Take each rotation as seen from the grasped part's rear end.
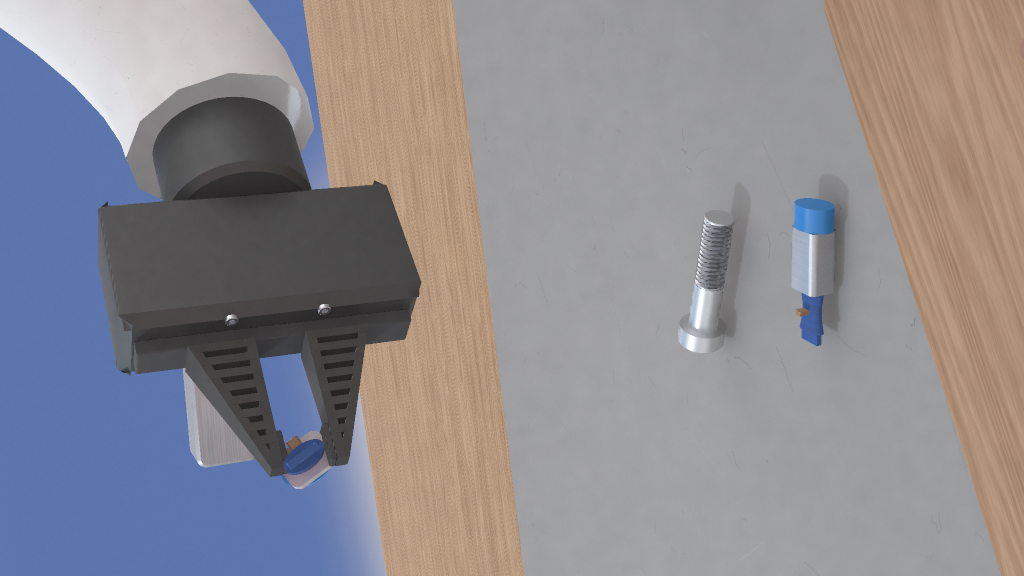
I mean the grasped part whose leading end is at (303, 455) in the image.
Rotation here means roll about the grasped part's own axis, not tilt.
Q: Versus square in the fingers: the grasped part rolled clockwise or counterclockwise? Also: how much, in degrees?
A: 27.0 degrees clockwise
